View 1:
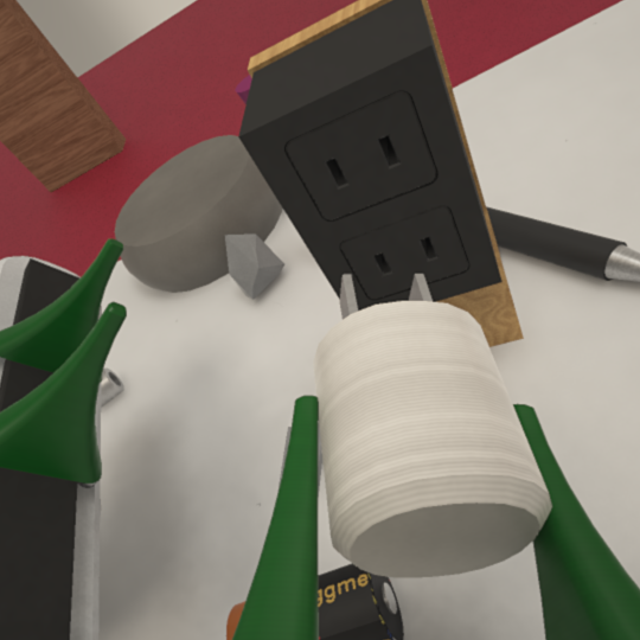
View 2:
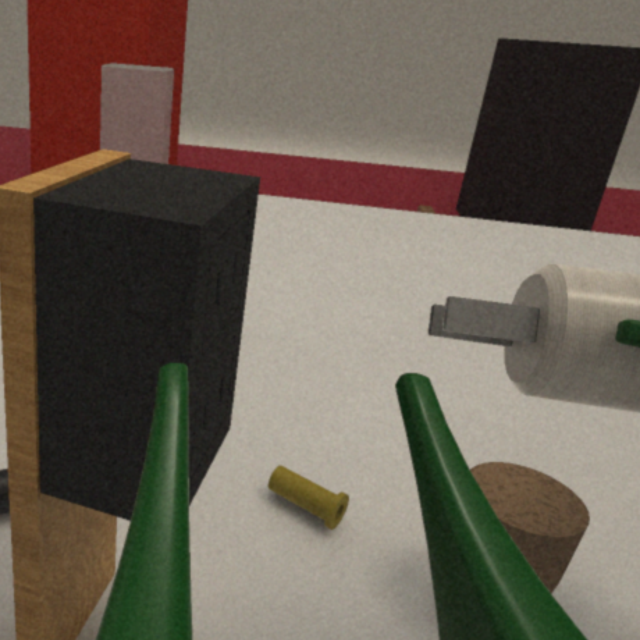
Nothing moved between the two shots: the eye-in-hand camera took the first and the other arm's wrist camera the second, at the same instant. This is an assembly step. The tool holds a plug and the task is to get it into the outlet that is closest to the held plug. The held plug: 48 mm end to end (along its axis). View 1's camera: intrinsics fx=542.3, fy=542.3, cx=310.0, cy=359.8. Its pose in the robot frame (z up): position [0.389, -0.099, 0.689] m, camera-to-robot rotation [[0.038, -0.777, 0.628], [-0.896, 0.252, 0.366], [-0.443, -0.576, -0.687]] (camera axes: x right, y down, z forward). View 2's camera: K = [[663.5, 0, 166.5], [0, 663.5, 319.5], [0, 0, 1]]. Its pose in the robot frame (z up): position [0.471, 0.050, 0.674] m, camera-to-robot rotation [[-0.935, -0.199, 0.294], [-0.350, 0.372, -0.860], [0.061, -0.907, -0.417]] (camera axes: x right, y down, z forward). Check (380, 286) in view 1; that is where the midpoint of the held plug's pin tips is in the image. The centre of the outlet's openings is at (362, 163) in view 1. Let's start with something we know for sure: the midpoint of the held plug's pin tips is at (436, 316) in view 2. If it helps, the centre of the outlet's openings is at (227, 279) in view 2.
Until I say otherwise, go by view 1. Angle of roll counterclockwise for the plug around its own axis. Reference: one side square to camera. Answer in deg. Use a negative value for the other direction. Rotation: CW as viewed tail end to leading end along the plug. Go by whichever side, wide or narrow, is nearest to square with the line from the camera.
-18.2

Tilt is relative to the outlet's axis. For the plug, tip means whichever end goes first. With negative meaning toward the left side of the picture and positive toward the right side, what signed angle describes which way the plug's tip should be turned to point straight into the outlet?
+6.6°

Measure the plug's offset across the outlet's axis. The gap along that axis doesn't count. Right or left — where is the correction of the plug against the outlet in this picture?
Left

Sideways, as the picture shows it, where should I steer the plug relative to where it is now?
Further left

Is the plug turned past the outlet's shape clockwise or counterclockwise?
clockwise

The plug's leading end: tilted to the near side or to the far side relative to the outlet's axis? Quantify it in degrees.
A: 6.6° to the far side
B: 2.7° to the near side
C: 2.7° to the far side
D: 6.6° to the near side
C

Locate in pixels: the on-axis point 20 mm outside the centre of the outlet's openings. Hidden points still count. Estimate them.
(364, 217)

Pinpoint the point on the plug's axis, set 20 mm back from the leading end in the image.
(400, 371)

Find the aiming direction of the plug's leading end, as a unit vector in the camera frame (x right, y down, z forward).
[-0.07, -0.74, 0.67]

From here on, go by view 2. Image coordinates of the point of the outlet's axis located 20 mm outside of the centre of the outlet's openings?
(324, 298)

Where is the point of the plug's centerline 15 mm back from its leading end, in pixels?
(520, 328)

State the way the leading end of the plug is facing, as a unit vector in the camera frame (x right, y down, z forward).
[-0.97, -0.14, 0.19]

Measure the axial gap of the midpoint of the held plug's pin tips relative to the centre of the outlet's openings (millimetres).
41.2

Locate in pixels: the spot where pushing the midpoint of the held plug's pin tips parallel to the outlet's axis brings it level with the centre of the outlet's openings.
(229, 277)

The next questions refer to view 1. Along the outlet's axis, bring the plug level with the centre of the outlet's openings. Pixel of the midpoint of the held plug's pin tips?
(372, 160)
